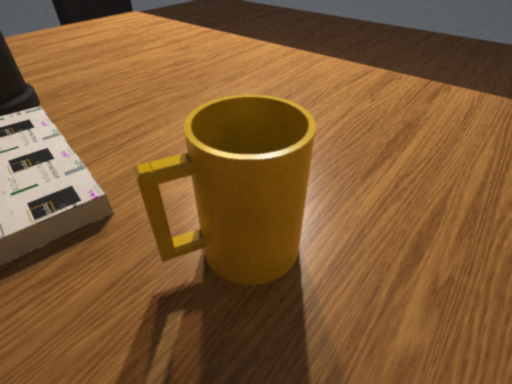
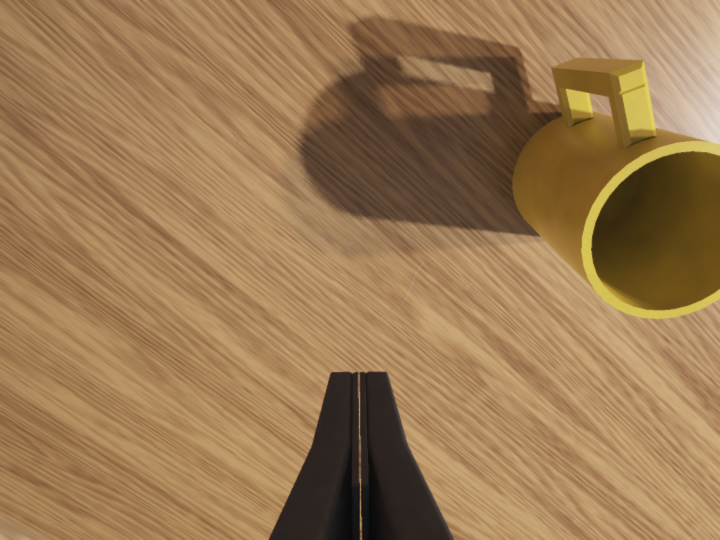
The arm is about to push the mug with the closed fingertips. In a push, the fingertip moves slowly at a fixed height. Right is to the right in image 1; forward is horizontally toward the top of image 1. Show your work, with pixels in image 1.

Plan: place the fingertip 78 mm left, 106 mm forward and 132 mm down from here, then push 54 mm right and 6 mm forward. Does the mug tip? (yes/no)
Center of mass: [241, 202]
Path: [130, 173] to [228, 166]
The push is 70 mm up, and the edge of the base is 39 mm past the center of mass.
Tipping takes table friction over about 0.6, and most tables have less.
Answer: no
